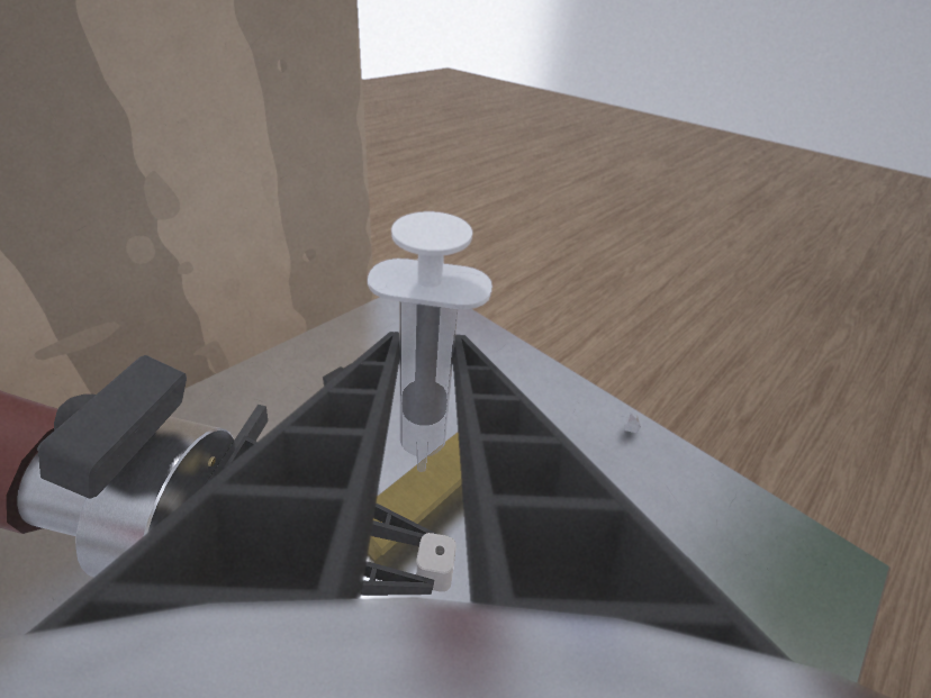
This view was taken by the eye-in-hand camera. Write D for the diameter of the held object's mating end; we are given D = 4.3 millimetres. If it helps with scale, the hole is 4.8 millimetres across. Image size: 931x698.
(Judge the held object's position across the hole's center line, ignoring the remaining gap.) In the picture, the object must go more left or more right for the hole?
More right

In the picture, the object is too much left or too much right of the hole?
Too much left

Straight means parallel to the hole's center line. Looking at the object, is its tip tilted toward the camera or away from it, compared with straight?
away

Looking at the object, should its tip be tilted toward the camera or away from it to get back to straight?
toward

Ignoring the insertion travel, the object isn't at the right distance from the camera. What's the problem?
It's too close to the camera.
